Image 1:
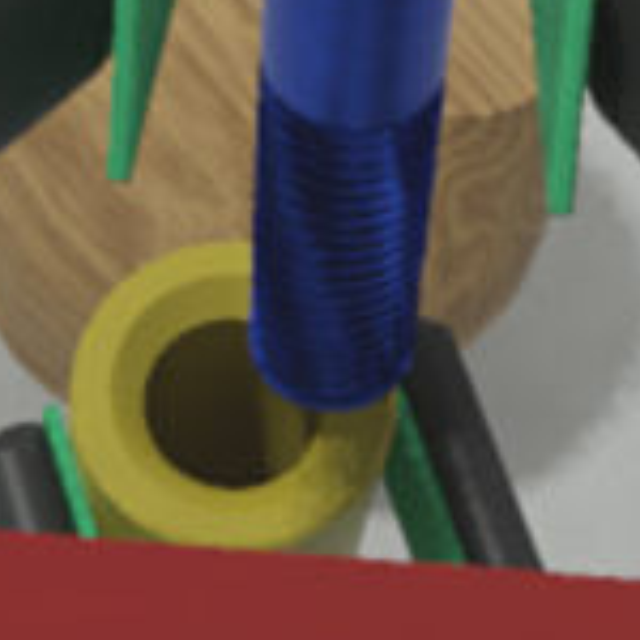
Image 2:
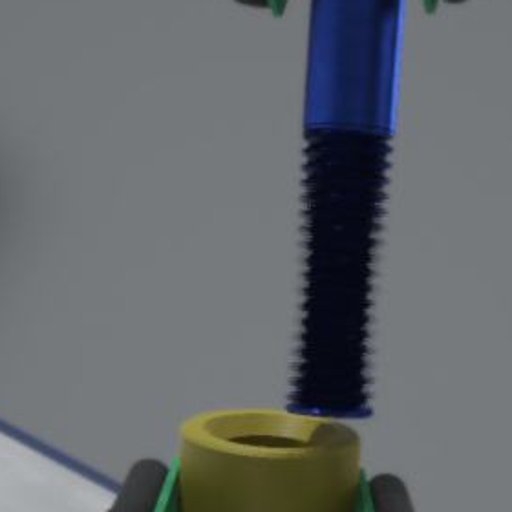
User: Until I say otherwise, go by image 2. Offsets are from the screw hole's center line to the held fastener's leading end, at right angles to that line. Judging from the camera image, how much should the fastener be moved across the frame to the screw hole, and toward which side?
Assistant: 6.0 mm toward the left
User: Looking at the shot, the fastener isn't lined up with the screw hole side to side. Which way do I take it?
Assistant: Left
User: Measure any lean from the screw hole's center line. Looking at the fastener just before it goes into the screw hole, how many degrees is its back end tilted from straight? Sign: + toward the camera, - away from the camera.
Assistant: -8°
